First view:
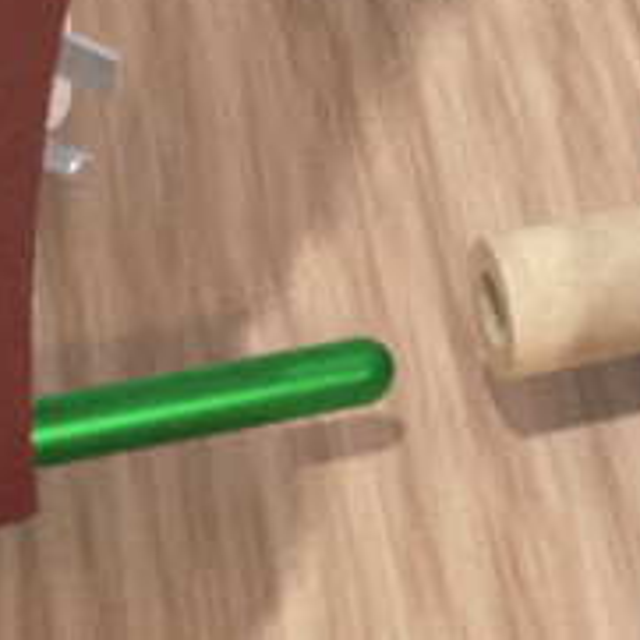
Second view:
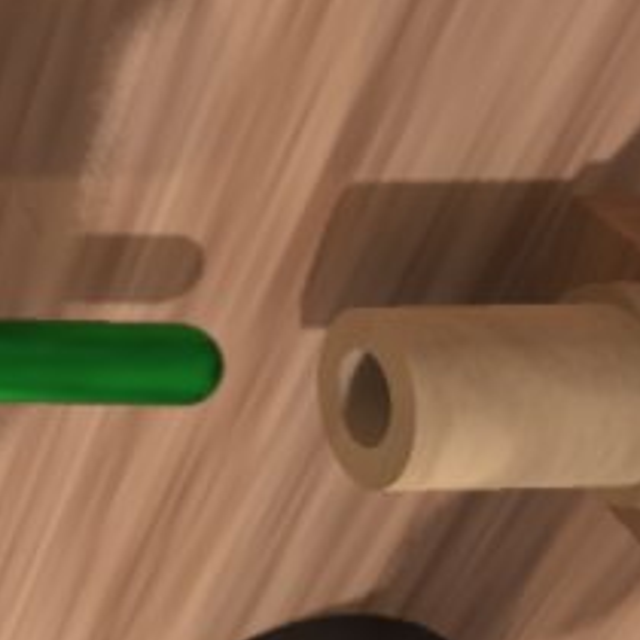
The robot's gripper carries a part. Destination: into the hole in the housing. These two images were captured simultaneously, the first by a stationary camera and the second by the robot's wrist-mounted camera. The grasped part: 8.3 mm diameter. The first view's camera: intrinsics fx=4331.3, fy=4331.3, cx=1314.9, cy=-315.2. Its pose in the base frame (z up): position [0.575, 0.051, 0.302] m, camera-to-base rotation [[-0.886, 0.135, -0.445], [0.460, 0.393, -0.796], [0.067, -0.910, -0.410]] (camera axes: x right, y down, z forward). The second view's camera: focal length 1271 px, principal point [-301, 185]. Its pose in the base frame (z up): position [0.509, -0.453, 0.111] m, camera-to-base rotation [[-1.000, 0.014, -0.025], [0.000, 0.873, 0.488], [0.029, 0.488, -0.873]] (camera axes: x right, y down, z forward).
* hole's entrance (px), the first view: [492, 309]
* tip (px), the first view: [394, 365]
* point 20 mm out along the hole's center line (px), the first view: [326, 343]
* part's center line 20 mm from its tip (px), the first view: [224, 397]
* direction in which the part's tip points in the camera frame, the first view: [0.90, -0.12, 0.41]
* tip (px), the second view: [219, 365]
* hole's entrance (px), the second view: [363, 398]
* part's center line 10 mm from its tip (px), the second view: [120, 363]
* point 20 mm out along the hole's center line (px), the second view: [156, 402]
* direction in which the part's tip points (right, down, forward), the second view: [1.00, 0.03, 0.04]
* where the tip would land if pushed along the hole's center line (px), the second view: [338, 363]
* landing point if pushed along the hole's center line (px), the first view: [491, 344]

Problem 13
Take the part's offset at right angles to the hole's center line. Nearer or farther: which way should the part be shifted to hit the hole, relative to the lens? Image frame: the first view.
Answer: Nearer

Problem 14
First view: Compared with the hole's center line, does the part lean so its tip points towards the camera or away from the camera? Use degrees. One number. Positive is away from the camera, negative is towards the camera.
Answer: -2

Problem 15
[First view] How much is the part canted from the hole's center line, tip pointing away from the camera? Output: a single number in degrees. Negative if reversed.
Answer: -2

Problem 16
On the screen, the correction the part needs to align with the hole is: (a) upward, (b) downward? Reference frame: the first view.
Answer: (a) upward

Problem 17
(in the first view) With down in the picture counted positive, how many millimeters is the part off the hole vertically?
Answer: 4.1 mm
